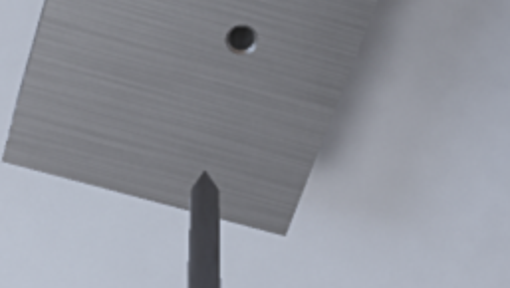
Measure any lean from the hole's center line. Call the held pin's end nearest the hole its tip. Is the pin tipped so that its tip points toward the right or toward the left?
Its tip points toward the right.

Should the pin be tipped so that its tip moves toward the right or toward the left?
Its tip should move toward the left.

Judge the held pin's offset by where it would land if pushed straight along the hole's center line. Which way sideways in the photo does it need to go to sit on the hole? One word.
right

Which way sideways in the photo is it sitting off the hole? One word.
left

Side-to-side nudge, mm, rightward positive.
8.3 mm

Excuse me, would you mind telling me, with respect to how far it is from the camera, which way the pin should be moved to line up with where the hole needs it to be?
Nearer the camera

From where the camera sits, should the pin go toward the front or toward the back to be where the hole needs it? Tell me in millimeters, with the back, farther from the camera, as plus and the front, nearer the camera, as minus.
-2.3 mm

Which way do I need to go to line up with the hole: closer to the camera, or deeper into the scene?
Closer to the camera.
